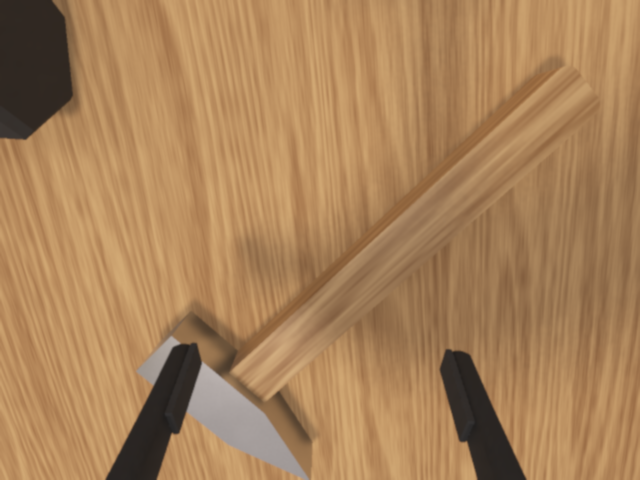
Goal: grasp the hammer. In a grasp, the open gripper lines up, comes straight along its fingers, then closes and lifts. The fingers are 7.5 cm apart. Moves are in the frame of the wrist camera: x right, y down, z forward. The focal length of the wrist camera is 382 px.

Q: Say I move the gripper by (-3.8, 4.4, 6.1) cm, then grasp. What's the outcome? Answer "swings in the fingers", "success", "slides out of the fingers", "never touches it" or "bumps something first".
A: success

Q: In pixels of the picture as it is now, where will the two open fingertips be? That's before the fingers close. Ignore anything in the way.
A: (160, 408) and (320, 412)
